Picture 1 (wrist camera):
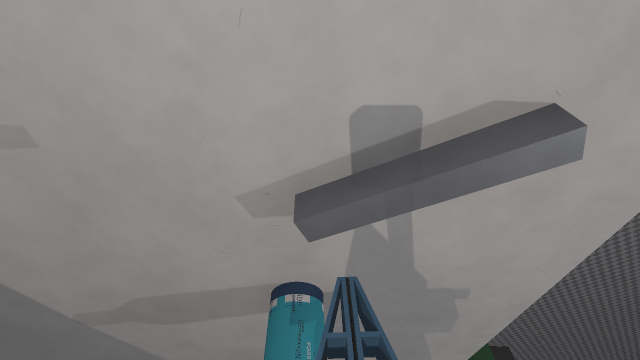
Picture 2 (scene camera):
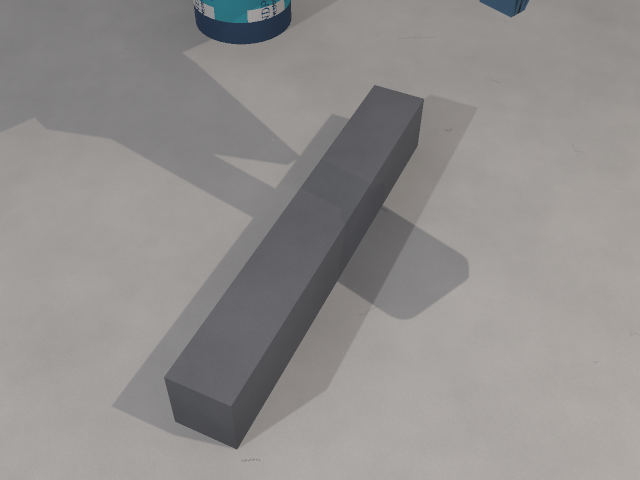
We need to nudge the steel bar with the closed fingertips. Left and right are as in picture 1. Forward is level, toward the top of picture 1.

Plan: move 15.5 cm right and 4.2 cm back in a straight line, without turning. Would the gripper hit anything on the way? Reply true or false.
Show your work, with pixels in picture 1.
Path of the gripper's tip: [346, 286] to [638, 323]
Height above the table: 11.7 cm to 11.7 cm
Nothing is in the way.
Answer: false
